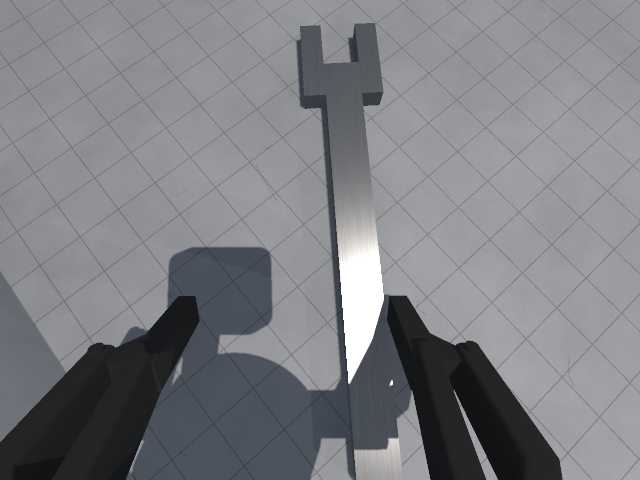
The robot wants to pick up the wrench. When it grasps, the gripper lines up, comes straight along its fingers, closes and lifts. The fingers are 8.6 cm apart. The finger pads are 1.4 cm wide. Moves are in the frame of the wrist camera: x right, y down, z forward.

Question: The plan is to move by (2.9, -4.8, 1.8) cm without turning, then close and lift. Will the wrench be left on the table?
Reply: No.

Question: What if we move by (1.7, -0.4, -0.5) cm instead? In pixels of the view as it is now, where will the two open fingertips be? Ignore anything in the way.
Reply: (232, 301) and (429, 300)
